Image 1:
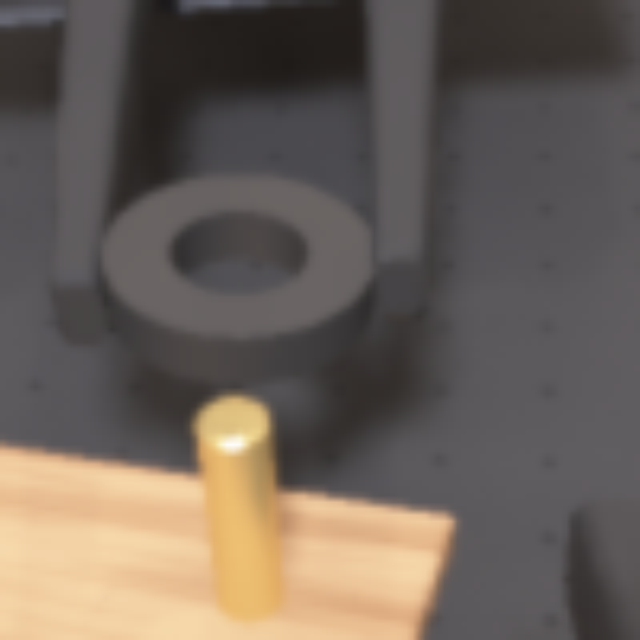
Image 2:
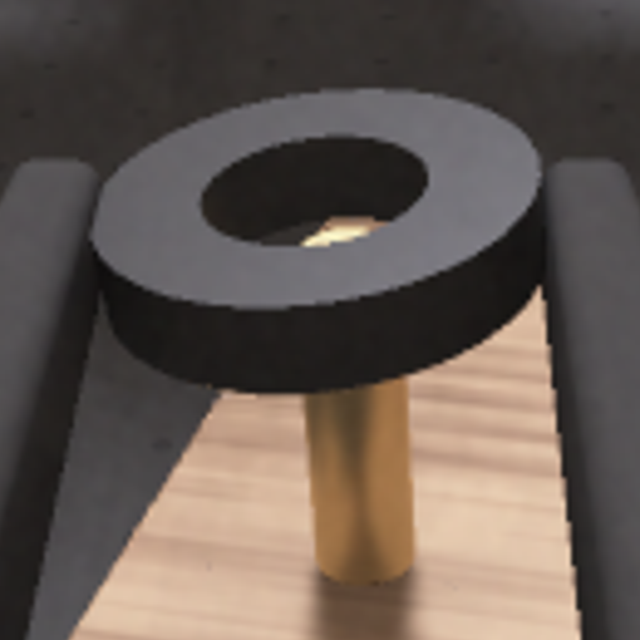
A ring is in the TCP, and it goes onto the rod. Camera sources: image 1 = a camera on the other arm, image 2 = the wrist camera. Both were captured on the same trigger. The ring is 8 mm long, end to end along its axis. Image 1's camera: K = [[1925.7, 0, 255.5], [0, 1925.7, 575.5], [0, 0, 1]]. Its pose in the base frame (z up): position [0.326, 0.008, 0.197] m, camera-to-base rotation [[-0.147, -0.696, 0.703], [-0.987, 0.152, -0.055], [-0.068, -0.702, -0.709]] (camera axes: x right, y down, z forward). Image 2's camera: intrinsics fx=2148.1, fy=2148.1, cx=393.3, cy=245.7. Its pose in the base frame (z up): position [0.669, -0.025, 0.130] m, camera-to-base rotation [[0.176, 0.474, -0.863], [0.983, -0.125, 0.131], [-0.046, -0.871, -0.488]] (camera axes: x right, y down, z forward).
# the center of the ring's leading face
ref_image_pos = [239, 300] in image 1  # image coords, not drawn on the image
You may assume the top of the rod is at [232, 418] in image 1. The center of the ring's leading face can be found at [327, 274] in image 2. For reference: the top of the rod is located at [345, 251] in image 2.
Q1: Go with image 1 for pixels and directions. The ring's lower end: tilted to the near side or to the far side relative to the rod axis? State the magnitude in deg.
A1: far side, 0.3°
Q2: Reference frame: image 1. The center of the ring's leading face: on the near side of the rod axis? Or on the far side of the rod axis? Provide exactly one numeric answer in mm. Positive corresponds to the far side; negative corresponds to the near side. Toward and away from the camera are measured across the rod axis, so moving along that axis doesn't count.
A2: 15
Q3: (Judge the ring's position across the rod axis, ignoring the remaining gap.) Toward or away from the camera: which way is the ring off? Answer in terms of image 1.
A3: Away from the camera
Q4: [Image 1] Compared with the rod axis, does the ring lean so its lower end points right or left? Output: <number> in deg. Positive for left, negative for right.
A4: 3.9
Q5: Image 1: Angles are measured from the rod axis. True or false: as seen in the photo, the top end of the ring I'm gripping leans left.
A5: False
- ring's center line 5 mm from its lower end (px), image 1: [238, 268]
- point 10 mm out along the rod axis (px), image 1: [226, 356]
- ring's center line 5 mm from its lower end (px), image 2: [318, 218]
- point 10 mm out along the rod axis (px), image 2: [339, 147]
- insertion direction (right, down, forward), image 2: [0.05, 0.87, 0.49]
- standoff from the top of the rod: 7 mm
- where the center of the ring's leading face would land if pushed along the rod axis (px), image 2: [332, 347]
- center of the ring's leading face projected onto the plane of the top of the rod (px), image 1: [243, 341]
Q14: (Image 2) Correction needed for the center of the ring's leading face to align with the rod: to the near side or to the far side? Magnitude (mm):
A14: far side, 15 mm
